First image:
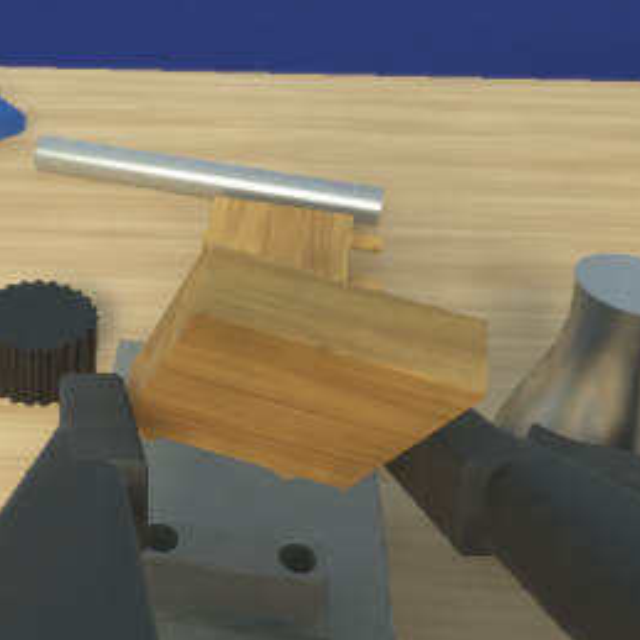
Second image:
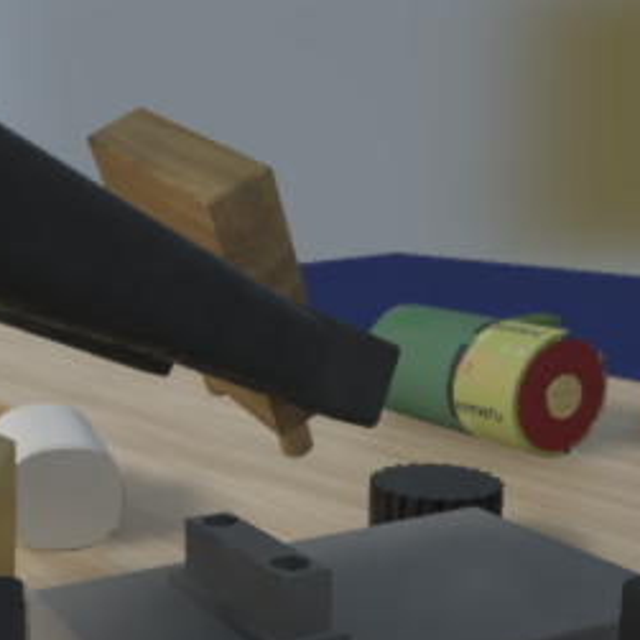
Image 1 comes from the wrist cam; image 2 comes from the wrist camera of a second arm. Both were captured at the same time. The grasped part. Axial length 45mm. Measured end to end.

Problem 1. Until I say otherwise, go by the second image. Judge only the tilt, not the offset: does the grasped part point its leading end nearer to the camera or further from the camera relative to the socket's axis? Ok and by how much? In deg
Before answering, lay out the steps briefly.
If it were straight, the grasped part would be seen about 76° from end-on
It's seen about 51° from end-on
Its top leans 76 - 51 = 25° nearer to the camera, so its leading end points further from the camera
Answer: 25° further
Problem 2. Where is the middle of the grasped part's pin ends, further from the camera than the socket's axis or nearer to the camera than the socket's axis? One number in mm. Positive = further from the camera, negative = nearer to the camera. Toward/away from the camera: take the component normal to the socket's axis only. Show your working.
The second image: leading end at (258, 418), socket at (253, 540)
The first image: leading end at (217, 446), socket at (228, 547)
Let g be the gap along the axis, d the offset away from the second image's camera, and s the offset to the right in the second image
s ≈ 0.8 mm
In the second image it looks 18.0 mm out along the axis: 0.94 g + 0.34 d = 18.0
In the first image it looks -3.6 mm across the axis (right is positive): -0.9 d + 0.45 s = -3.6
Solving: g = 17.6 mm, d = 4.4 mm
Answer: +4.4
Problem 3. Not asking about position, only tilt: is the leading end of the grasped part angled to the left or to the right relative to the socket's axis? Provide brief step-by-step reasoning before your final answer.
Leading end at (258, 418)
30 mm back along its center line: (203, 248)
If it were straight, that would be at (259, 210)
The difference has a component of 53.9 px to the left
At about 7.41 px/mm, that's 53.9 / 7.41 = 7.3 mm
Its top leans asin(7.3 / 30) = 14° that way, so its leading end points to the right
Answer: Right
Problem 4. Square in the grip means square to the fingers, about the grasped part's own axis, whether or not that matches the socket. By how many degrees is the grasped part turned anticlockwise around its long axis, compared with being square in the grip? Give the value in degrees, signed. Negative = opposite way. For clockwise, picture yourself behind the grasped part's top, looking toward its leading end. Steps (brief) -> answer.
Across its leading end, its midline runs from (246, 425) to (270, 410)
Square in the fingers, that would run from (248, 427) to (268, 409)
So it's rolled about 14° clockwise
Answer: -14
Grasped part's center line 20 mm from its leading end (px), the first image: (265, 398)
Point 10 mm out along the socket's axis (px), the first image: (235, 501)
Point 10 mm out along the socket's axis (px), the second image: (253, 475)
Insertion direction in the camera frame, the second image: [0.04, 0.97, 0.25]
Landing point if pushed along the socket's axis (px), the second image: (258, 530)
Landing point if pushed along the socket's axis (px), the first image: (206, 529)
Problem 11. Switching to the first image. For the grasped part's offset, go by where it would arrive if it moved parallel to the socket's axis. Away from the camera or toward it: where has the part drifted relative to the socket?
Away from it
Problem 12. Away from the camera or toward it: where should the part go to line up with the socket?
Toward it
